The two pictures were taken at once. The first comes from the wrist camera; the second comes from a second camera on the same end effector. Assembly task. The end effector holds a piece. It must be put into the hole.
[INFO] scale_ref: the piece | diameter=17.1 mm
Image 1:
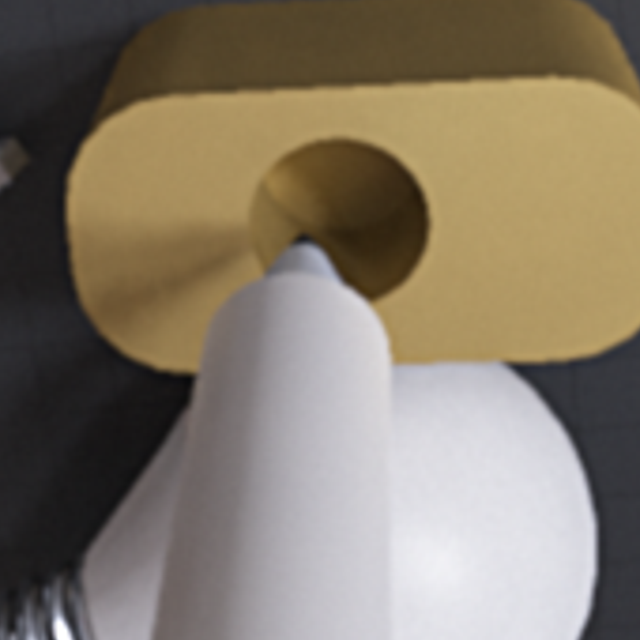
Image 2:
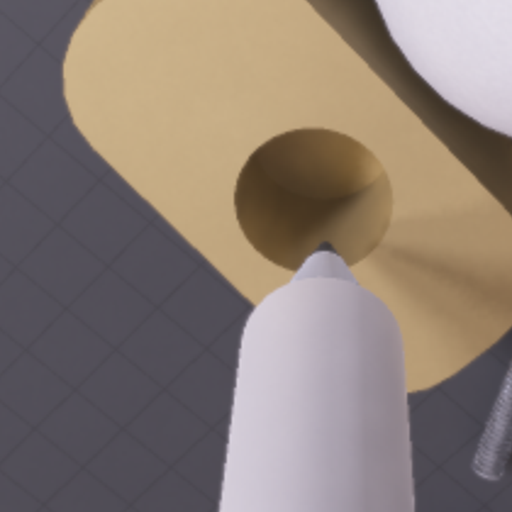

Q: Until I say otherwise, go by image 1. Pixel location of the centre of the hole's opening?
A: (339, 224)
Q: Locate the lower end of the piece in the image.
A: (304, 240)
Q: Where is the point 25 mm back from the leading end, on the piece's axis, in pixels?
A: (295, 347)
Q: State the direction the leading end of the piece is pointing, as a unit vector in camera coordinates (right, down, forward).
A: [0.09, -0.35, 0.93]
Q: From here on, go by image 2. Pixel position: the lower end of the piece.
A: (325, 248)
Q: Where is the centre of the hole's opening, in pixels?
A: (313, 202)
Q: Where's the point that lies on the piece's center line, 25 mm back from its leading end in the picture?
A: (322, 341)
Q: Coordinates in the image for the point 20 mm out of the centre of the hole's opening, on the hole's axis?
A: (304, 272)
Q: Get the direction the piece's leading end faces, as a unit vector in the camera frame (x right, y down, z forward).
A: [0.05, -0.37, 0.93]
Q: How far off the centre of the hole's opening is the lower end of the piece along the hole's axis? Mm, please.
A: 7 mm
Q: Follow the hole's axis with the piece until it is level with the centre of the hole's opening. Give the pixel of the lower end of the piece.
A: (328, 225)
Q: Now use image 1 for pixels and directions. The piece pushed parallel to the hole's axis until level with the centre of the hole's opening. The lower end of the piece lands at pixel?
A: (306, 218)
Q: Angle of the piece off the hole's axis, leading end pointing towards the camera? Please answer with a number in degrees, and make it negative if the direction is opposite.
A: 2
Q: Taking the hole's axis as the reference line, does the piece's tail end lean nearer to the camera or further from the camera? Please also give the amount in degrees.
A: Further, 2°
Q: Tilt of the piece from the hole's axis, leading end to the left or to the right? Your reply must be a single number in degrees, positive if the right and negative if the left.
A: 0
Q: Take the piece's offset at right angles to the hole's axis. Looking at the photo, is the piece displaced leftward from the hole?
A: Yes
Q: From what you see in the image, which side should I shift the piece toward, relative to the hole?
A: The right
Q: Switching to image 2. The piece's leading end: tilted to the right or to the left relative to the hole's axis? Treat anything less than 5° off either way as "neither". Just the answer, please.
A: neither
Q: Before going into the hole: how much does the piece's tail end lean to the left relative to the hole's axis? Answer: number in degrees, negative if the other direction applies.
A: -2
